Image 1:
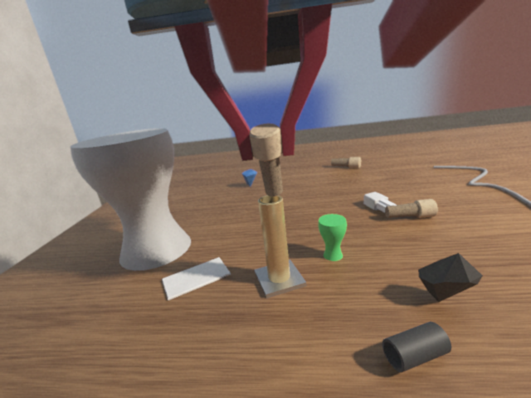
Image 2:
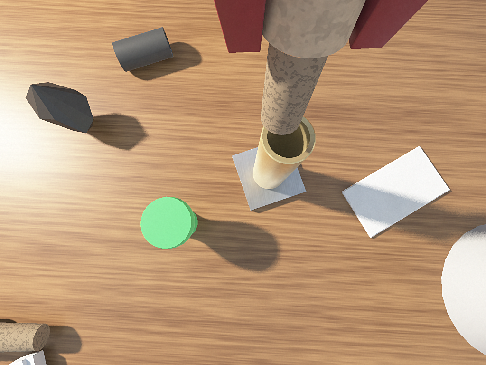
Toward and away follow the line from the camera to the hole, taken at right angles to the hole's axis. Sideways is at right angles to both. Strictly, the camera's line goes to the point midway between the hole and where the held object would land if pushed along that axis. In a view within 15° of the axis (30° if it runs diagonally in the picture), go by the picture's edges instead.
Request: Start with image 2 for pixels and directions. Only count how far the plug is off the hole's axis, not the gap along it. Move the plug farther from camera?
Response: No
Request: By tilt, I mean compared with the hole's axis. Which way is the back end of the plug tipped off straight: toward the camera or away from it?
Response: The back end is tipped away from the camera.
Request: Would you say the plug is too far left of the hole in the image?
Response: Yes
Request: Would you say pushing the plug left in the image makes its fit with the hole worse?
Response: Yes
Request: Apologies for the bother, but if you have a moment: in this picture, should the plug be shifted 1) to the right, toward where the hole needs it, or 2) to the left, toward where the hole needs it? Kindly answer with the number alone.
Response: 1
